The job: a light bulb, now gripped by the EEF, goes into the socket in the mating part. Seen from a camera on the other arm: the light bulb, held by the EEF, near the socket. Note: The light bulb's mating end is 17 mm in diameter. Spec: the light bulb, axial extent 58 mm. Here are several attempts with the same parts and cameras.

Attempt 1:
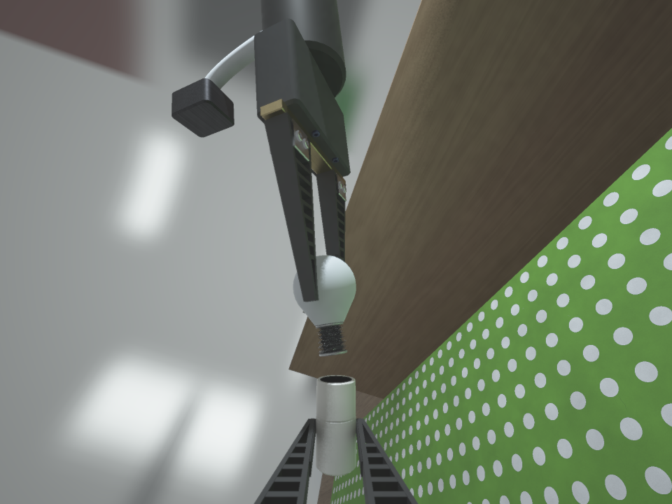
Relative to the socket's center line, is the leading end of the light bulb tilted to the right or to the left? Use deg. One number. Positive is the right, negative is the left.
8
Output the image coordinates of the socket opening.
(336, 379)

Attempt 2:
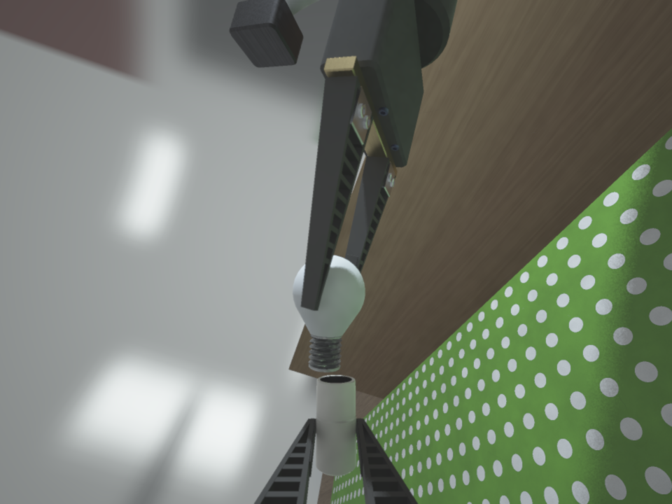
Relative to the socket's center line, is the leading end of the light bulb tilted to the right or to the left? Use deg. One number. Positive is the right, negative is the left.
-3
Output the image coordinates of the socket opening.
(336, 379)

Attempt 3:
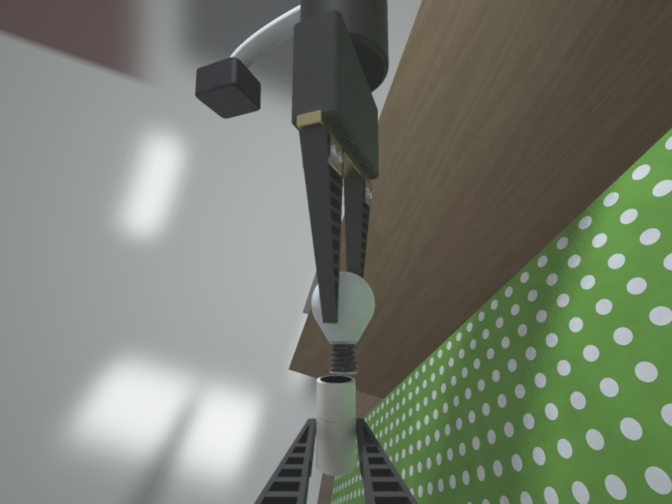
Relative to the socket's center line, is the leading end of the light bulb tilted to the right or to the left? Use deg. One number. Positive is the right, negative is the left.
0
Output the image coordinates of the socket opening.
(336, 379)

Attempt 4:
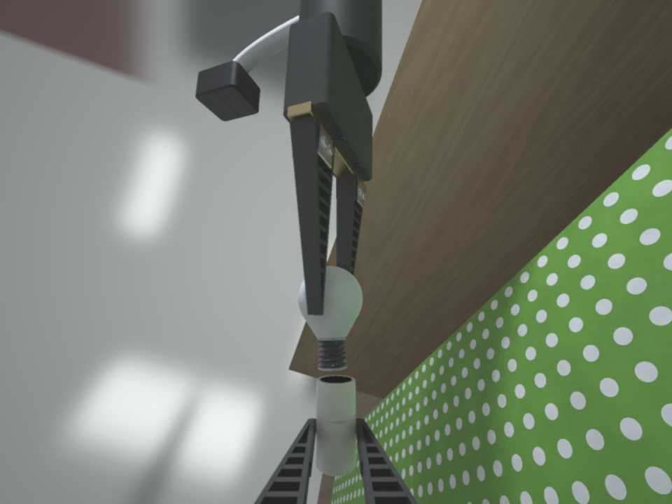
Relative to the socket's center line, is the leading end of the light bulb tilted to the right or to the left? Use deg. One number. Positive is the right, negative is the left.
2
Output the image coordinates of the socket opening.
(336, 379)

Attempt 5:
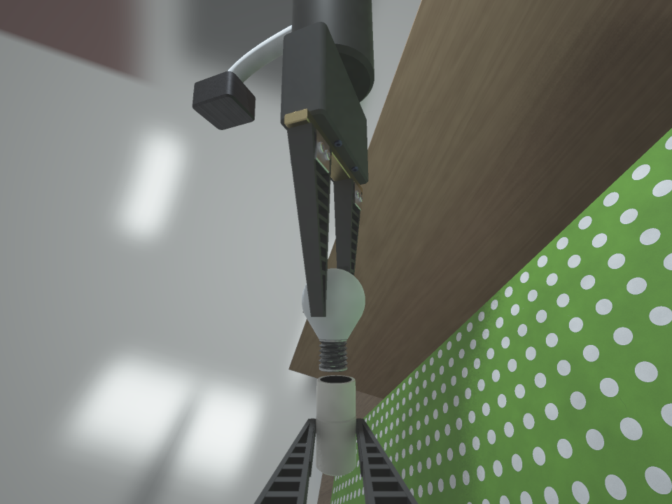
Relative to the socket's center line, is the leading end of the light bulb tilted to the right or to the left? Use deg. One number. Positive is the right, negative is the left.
0
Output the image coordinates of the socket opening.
(336, 379)

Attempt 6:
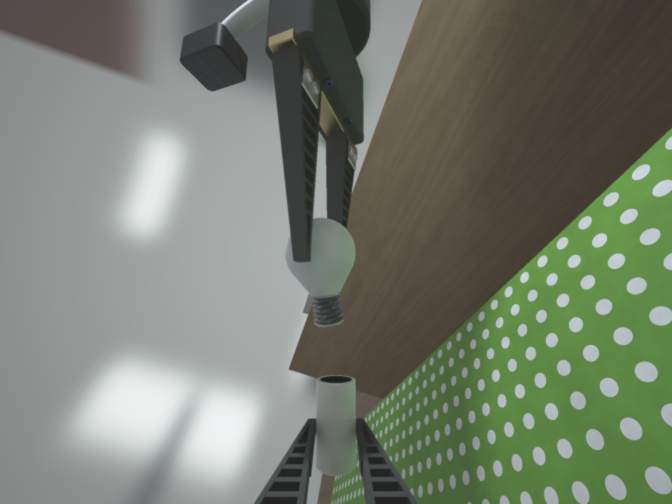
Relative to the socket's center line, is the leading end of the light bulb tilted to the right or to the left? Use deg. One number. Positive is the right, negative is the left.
7
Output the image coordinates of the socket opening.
(336, 379)

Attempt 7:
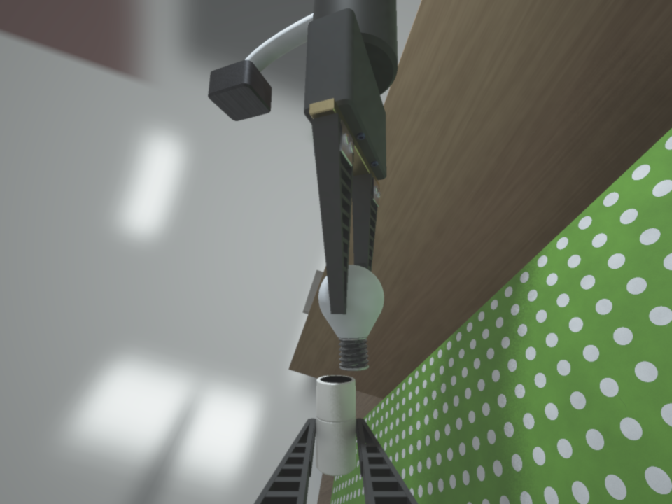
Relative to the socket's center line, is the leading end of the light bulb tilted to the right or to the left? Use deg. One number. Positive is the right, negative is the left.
2
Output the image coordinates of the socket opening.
(336, 379)

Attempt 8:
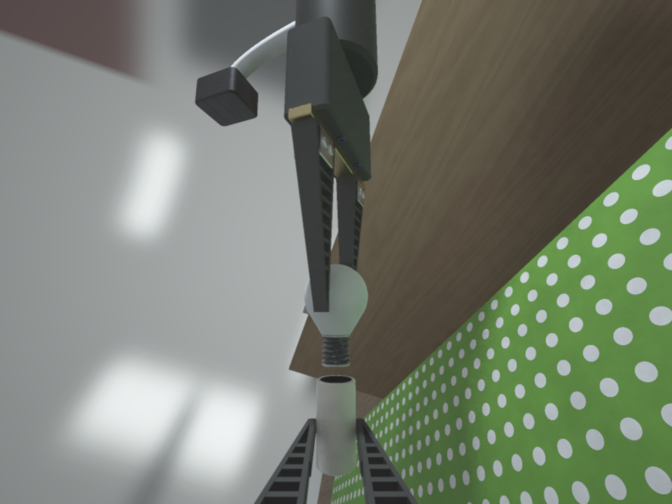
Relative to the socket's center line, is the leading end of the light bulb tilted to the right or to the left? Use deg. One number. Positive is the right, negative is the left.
0
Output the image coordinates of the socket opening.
(336, 379)
